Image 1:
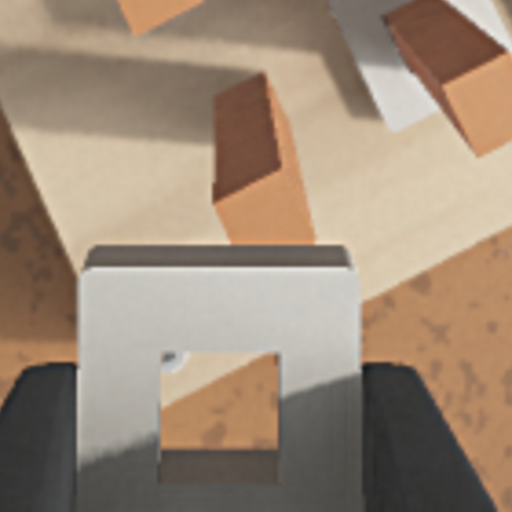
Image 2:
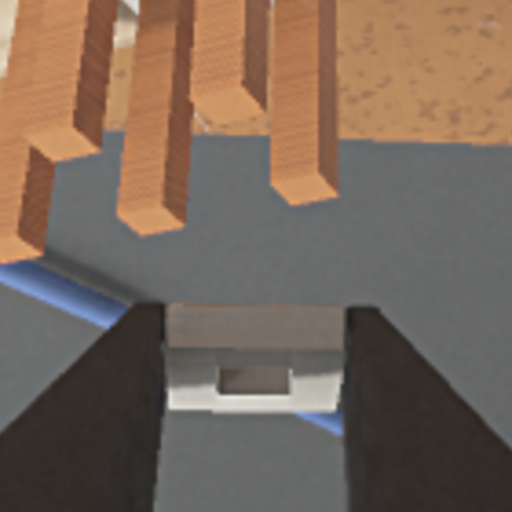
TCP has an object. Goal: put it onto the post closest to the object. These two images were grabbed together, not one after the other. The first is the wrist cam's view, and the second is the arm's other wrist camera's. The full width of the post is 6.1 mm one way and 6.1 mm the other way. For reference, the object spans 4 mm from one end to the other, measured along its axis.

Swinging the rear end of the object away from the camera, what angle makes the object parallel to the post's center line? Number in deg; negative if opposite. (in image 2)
0

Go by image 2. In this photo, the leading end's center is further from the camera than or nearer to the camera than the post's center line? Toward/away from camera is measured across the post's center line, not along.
nearer

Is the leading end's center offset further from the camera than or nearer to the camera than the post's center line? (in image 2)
nearer

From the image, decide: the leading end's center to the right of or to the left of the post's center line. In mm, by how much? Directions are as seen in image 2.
right, 3.5 mm

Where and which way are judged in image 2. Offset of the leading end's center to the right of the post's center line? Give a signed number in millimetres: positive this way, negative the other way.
3.5

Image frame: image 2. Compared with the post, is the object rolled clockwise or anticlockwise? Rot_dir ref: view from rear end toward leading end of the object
clockwise

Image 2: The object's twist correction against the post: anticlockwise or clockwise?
The twist correction is anticlockwise.

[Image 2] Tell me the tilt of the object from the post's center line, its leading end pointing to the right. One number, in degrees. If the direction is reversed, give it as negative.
0
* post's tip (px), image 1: (264, 223)
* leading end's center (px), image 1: (219, 385)
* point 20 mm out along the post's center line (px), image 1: (276, 323)
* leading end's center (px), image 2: (255, 336)
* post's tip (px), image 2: (228, 106)
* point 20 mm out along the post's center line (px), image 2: (219, 288)
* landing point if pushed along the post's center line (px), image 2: (262, 99)
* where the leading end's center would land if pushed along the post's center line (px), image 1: (219, 243)

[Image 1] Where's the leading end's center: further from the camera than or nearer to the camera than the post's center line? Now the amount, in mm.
further, 1.3 mm

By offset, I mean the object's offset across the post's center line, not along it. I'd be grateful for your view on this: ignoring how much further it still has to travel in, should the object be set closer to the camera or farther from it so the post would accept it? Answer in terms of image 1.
closer
